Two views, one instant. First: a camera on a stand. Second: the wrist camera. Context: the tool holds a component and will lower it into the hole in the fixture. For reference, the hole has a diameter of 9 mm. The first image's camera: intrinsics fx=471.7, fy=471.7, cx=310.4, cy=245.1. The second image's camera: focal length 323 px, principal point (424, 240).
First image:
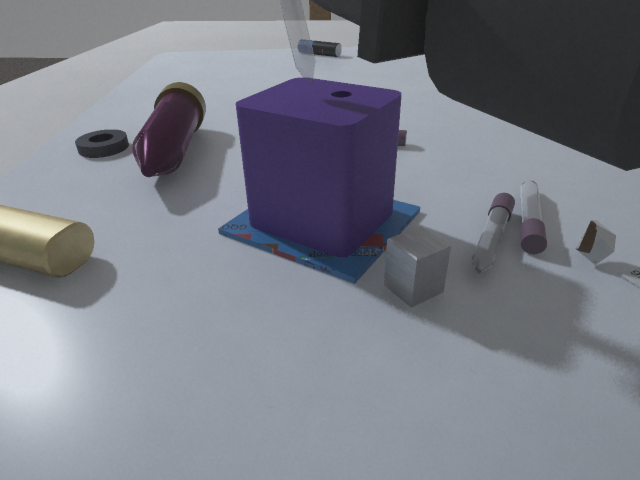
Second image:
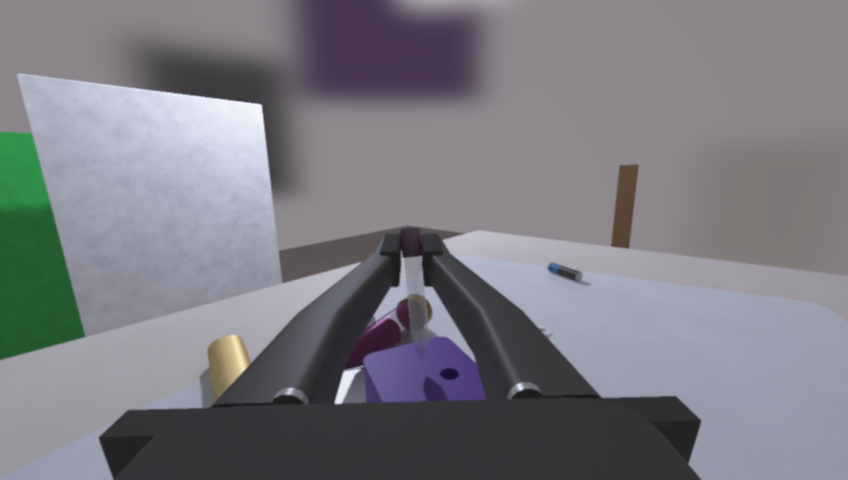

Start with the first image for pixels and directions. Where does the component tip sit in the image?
(310, 83)
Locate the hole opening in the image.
(341, 94)
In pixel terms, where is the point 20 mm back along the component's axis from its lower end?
(297, 31)
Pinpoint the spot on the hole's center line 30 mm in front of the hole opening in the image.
(342, 14)
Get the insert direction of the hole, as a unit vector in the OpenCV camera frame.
[0.03, 0.83, 0.56]
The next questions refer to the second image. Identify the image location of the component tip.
(422, 357)
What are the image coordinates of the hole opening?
(449, 373)
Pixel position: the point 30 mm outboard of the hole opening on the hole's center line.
(449, 313)
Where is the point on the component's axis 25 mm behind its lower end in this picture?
(417, 304)
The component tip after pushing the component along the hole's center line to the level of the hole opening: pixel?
(422, 368)
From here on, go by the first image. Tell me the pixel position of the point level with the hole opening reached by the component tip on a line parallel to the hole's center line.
(310, 96)
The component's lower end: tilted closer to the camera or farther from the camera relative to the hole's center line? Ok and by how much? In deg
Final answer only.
12° closer
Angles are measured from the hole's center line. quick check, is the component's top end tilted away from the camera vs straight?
yes
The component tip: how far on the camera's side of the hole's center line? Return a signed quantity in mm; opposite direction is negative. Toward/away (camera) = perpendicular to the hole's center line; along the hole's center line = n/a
3
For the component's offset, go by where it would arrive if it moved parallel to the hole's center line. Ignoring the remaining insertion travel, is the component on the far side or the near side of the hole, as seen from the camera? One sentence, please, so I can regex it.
It is on the near side.
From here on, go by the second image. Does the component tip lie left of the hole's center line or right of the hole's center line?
Left
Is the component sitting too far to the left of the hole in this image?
Yes
